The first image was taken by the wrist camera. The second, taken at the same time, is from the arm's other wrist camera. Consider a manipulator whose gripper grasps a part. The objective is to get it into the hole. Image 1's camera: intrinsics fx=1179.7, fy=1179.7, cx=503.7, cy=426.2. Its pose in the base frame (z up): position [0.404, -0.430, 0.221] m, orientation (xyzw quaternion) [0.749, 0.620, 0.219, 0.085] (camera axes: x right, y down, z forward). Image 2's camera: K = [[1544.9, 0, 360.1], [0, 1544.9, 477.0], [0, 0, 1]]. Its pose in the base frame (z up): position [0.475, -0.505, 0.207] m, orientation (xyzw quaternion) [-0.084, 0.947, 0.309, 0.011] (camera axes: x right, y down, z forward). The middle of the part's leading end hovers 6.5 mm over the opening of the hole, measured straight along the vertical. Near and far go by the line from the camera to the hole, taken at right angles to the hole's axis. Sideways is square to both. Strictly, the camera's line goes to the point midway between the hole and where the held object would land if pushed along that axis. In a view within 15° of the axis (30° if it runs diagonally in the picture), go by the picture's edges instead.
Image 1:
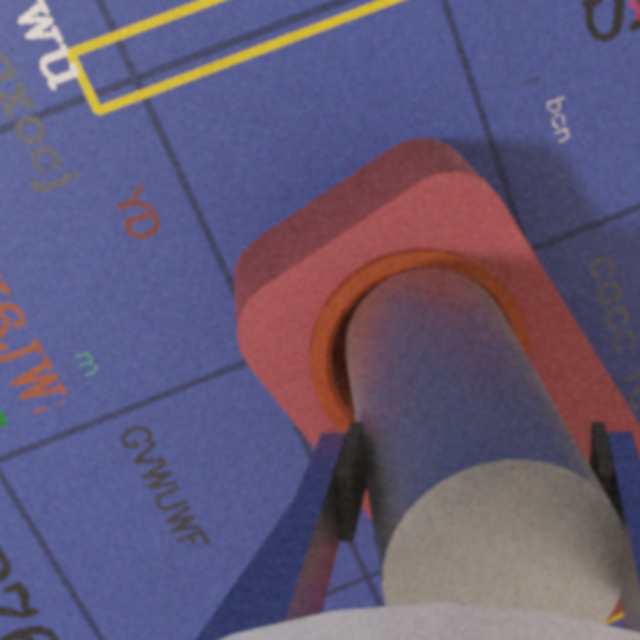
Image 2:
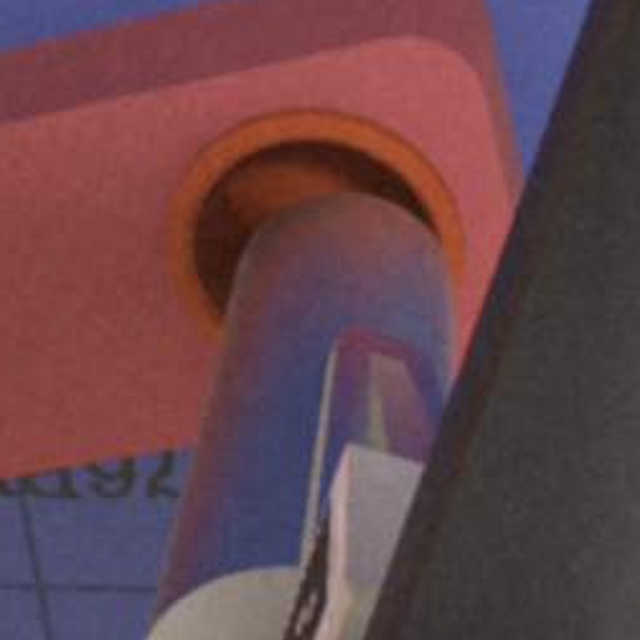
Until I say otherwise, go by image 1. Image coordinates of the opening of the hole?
(422, 360)

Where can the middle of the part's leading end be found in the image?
(427, 347)

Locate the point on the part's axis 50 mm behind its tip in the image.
(473, 477)

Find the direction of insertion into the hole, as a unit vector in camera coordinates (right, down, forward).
[-0.22, -0.40, 0.89]

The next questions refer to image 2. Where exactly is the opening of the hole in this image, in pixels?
(313, 258)

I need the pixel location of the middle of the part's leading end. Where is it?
(344, 294)

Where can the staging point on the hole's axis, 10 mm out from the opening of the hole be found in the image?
(304, 297)

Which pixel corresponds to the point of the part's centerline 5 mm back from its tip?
(342, 312)

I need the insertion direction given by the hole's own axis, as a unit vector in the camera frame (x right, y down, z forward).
[0.07, -0.58, 0.81]

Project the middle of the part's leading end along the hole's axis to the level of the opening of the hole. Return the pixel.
(348, 268)

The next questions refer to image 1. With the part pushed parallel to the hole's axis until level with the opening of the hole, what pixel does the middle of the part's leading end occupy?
(421, 334)

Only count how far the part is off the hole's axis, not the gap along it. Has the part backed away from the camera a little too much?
No

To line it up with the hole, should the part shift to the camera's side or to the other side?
the other side

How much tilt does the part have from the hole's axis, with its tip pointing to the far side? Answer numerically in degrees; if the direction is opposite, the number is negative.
+2

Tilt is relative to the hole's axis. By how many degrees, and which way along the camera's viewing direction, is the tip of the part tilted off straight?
2° away from the camera

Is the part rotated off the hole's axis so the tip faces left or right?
Right

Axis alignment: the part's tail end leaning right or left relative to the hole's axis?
Left
